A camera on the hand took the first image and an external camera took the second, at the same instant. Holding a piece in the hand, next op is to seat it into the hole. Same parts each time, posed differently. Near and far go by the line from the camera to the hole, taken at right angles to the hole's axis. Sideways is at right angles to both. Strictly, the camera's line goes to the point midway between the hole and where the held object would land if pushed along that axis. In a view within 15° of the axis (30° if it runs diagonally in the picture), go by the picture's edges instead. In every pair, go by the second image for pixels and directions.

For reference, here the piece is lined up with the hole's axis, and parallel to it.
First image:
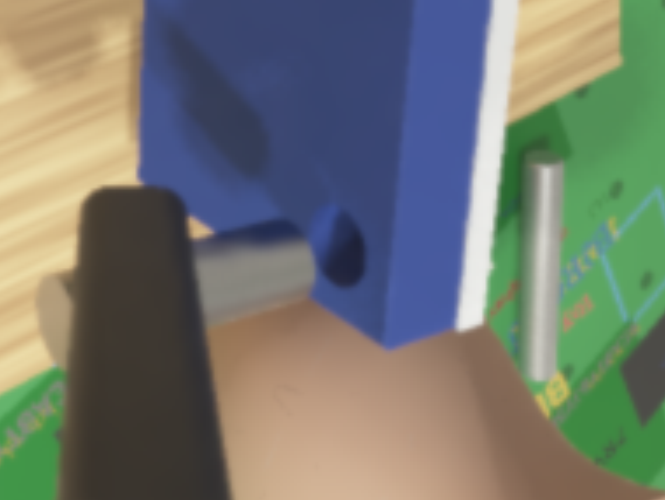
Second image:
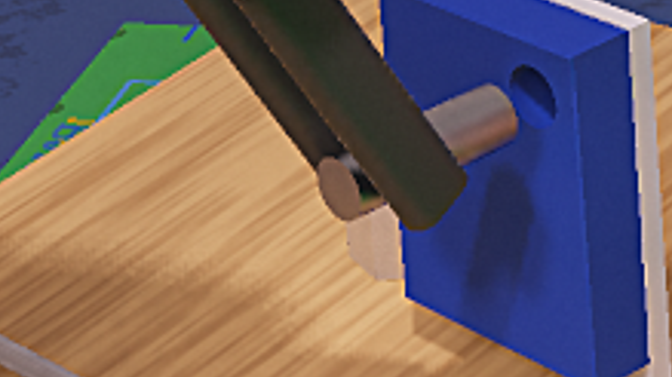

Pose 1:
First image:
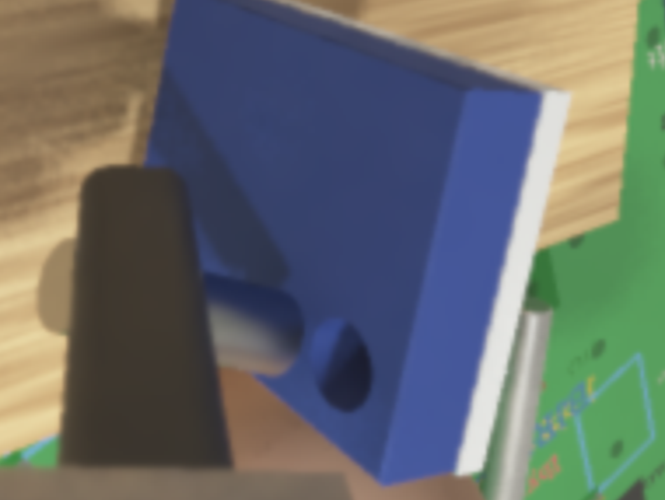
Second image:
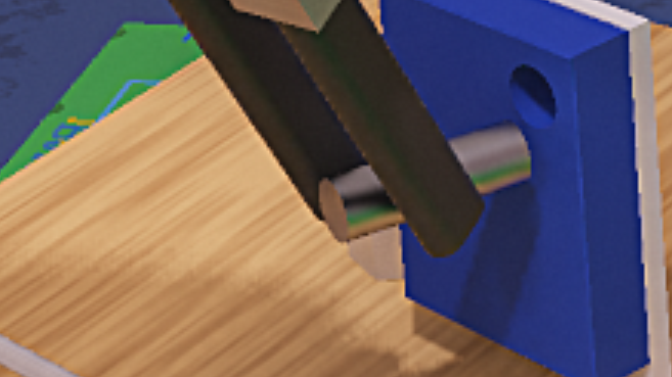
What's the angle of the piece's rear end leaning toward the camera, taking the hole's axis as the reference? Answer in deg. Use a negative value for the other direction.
-13
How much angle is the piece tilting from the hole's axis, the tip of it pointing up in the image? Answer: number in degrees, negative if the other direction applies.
-7
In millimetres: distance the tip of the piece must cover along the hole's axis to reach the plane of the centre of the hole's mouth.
5 mm

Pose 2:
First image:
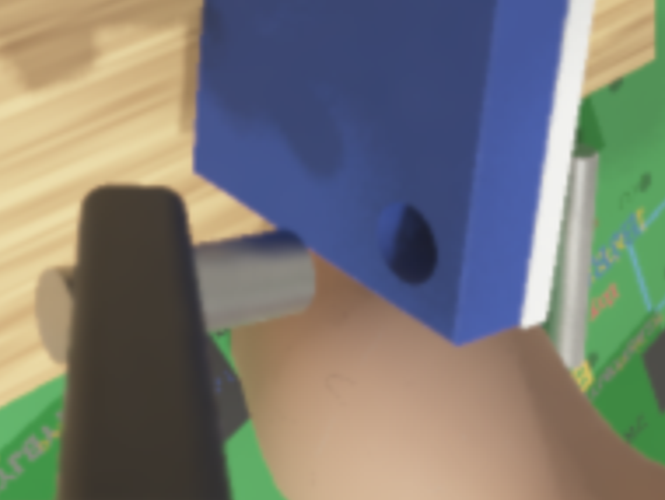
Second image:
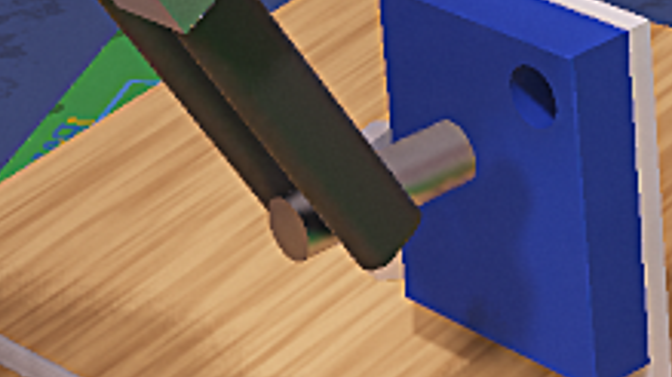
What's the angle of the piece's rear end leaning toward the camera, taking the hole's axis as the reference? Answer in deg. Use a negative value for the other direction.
-3
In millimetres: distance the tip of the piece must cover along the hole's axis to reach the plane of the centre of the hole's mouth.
22 mm

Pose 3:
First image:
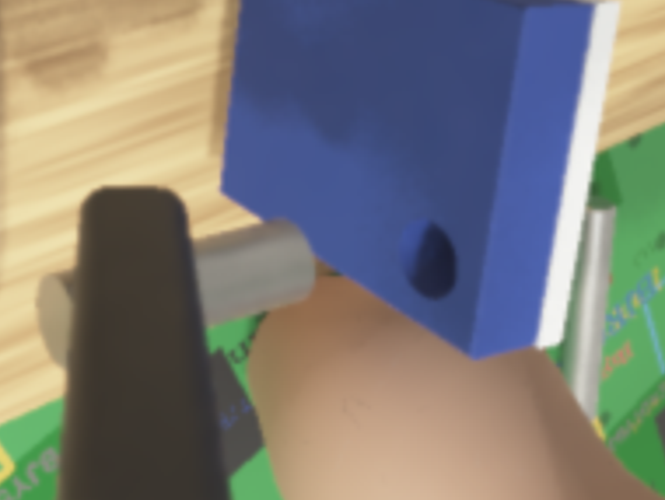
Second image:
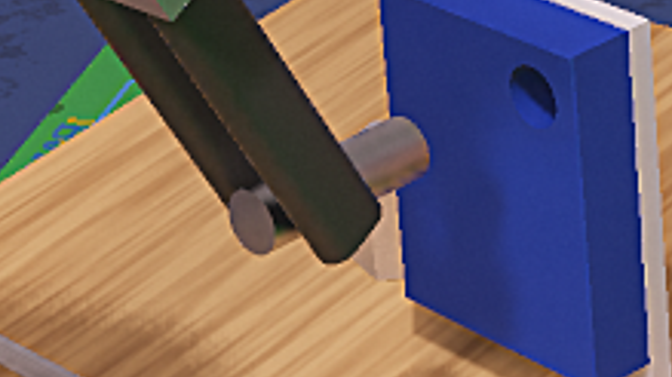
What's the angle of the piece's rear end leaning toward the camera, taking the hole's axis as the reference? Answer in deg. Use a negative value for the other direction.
4
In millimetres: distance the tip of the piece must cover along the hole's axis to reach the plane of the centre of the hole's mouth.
30 mm

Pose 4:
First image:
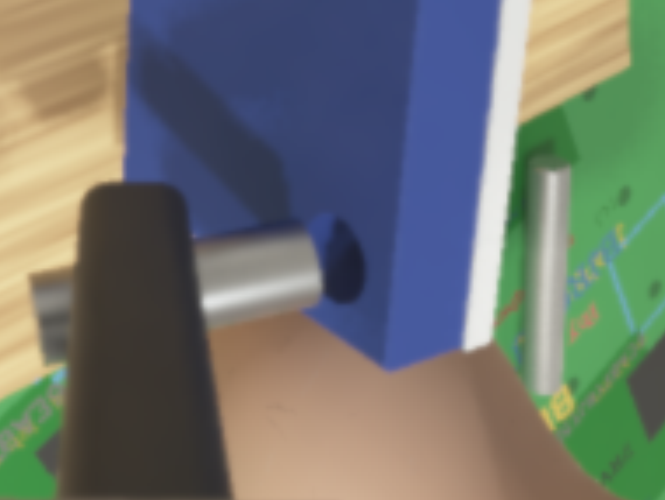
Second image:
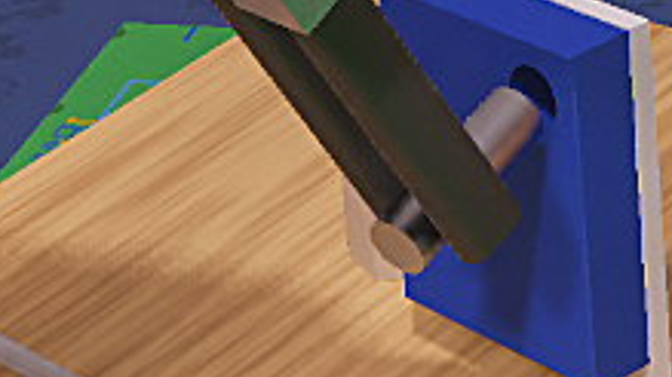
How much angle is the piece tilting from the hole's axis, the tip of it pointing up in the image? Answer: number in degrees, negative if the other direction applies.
19
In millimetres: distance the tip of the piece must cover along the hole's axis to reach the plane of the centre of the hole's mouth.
4 mm

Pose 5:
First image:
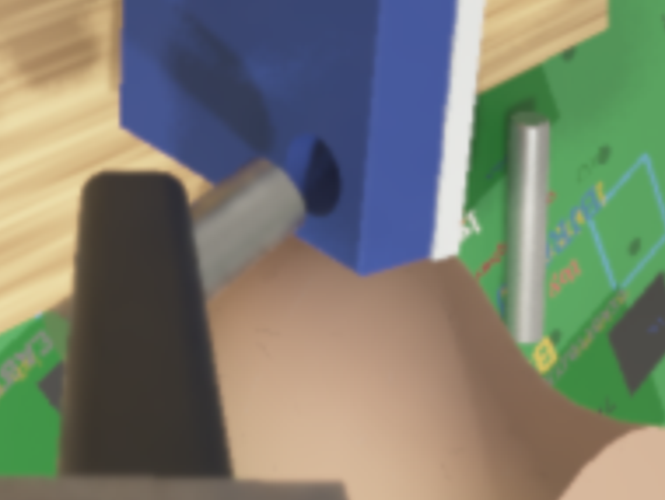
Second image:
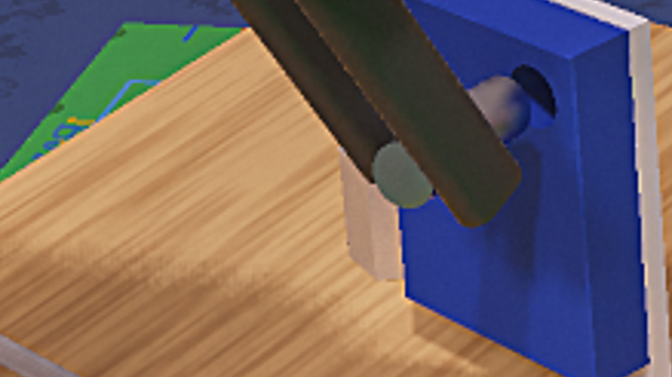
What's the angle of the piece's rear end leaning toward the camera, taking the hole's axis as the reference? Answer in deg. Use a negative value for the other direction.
21
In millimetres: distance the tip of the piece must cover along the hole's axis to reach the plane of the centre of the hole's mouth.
9 mm
